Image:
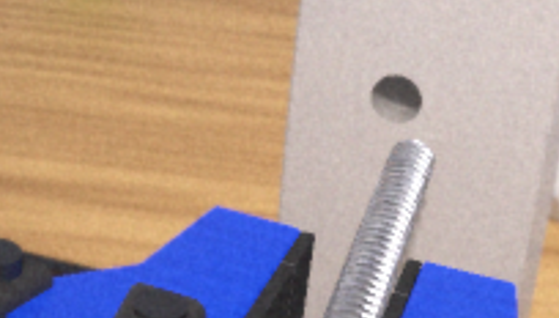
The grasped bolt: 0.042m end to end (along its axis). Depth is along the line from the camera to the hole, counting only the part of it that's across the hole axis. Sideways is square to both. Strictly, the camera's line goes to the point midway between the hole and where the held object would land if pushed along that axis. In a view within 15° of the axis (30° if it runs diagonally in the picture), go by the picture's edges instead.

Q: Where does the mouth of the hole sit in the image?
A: (396, 99)

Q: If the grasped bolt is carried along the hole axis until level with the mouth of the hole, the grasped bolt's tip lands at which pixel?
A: (426, 127)

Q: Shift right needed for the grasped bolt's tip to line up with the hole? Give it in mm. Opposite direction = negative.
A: -5.3

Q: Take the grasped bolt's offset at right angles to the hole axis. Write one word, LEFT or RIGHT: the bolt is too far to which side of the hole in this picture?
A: RIGHT

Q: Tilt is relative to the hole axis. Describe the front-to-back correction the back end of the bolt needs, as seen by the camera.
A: Leaning toward the camera

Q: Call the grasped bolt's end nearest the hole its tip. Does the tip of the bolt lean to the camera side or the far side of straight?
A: It leans to the camera side, by 11°.

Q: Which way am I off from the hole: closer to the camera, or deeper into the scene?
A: Deeper into the scene.

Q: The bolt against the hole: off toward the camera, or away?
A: away

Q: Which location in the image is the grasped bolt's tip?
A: (413, 157)

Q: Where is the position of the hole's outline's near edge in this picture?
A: (407, 77)

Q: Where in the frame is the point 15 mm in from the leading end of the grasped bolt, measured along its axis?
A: (384, 231)

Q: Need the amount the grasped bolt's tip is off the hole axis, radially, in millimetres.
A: 5.5
